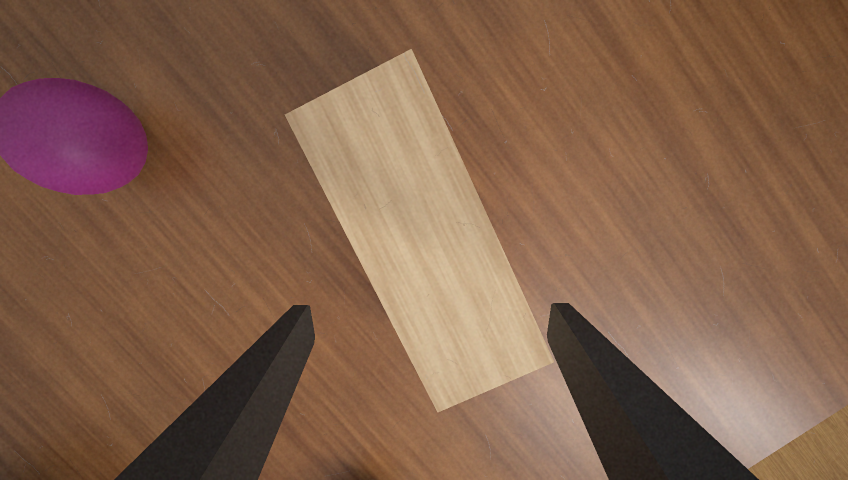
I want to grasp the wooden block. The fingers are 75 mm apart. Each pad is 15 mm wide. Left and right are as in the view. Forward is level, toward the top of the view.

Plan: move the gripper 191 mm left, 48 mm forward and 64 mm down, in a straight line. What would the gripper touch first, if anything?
The ball
